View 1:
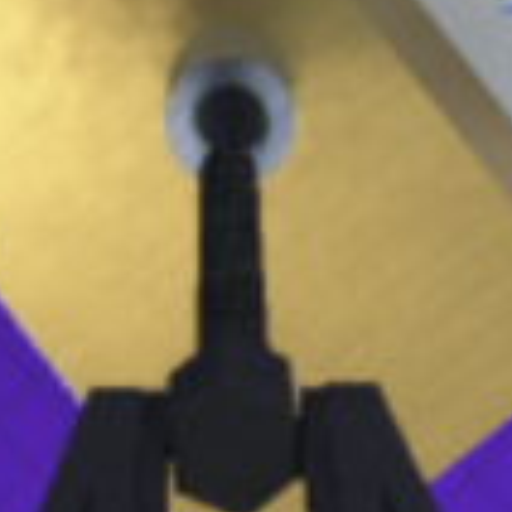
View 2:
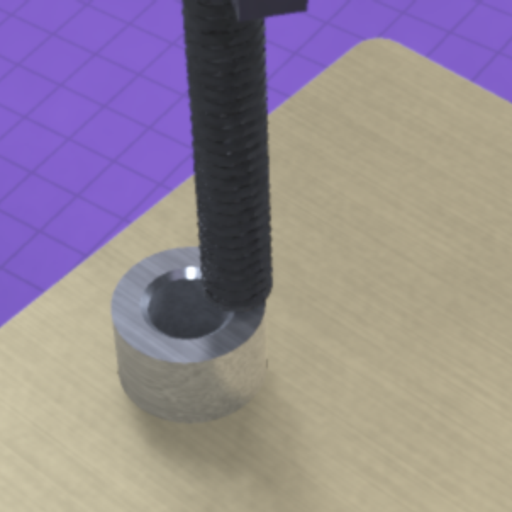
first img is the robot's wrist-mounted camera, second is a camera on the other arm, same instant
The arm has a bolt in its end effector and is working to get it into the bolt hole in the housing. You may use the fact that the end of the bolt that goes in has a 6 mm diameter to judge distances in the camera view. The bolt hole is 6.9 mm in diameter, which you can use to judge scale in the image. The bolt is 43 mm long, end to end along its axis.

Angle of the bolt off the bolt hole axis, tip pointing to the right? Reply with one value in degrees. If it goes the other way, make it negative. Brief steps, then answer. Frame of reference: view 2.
Tip at (237, 288)
20 mm back along its center line: (228, 102)
If it were straight, that would be at (230, 102)
The difference has a component of 2.3 px to the left
At about 13.57 px/mm, that's 2.3 / 13.57 = 0.2 mm
Its rear end leans asin(0.2 / 20) = 1° that way, so its tip points to the right
Final answer: 1
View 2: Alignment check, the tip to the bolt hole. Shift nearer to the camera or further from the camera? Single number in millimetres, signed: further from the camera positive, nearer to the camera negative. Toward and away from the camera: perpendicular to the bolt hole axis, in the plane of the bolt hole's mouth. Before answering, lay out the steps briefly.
View 2: tip at (237, 288), bolt hole at (188, 303)
View 1: tip at (228, 171), bolt hole at (229, 123)
Let g be the gap along the axis, d the offset away from view 2's camera, and s the offset to the right in view 2
s ≈ 4.1 mm
In view 2 it looks 1.0 mm out along the axis: 0.67 g + 0.74 d - 0.02 s = 1.0
In view 1 it looks -0.3 mm across the axis (right is positive): 0.99 d - 0.15 s = -0.3
Solving: g = 1.3 mm, d = 0.3 mm
Final answer: -0.3
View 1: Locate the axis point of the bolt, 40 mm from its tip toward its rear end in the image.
(233, 426)
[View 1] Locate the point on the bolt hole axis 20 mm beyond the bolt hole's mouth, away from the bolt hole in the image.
(232, 226)
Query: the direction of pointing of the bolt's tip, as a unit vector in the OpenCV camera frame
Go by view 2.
[0.06, 0.59, 0.81]
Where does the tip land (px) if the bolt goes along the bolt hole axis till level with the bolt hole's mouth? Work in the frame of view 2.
(237, 297)
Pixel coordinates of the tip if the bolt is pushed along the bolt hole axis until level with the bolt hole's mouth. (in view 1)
(228, 165)
